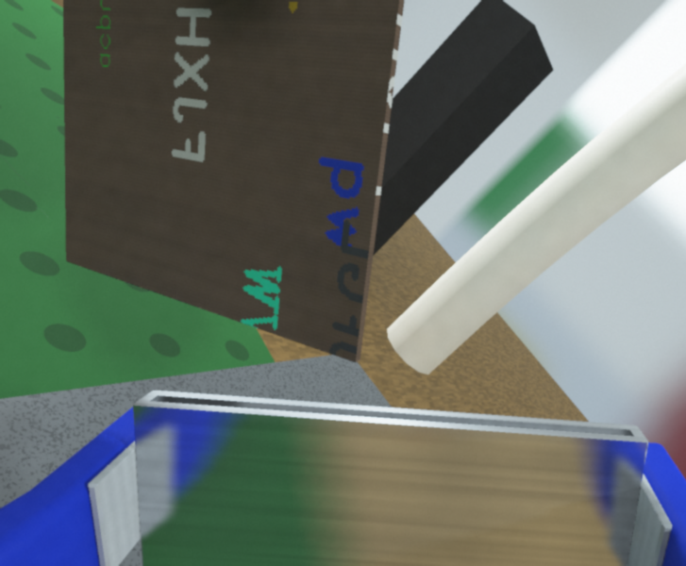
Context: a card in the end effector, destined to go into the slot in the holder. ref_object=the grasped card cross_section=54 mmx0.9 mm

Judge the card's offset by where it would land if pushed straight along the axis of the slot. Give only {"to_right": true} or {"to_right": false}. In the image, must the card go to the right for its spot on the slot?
{"to_right": true}

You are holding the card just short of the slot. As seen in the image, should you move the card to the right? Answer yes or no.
Yes

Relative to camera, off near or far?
Far

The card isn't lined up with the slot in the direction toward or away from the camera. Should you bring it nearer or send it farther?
Nearer

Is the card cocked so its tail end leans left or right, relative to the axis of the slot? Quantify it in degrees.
4.1° right

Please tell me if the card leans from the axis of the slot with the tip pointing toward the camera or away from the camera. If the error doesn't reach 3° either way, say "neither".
neither

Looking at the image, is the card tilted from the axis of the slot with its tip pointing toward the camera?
no

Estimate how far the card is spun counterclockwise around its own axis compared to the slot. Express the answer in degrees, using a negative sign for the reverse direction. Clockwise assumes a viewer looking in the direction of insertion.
-24.4

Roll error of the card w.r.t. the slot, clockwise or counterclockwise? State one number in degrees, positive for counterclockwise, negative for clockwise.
-24.4

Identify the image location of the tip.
[191, 304]

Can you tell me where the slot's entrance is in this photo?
[393, 415]

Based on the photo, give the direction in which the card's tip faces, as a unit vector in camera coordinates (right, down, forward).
[-0.15, 0.96, 0.21]

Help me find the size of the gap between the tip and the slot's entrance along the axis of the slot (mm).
8

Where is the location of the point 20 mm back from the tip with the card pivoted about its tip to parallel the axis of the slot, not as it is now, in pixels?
[186, 150]

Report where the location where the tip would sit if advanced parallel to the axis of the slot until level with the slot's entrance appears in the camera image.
[192, 360]
